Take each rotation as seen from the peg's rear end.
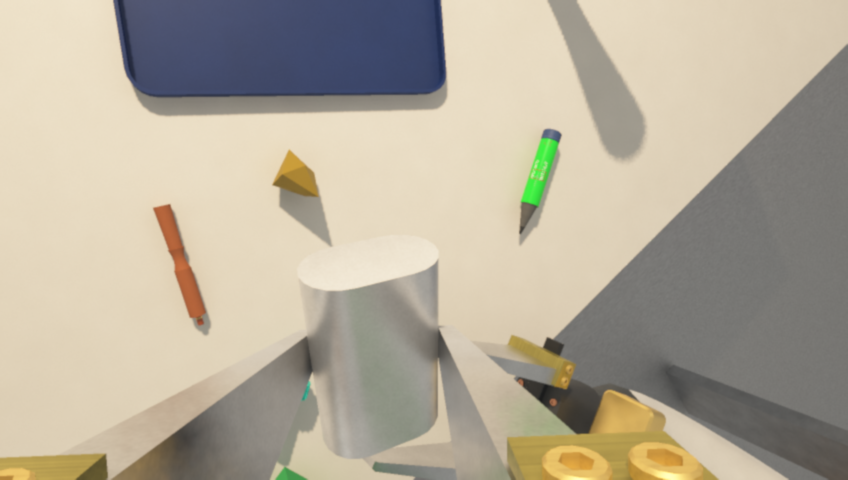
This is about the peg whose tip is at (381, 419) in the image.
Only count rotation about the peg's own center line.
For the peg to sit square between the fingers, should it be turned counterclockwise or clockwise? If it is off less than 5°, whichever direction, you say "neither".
Clockwise
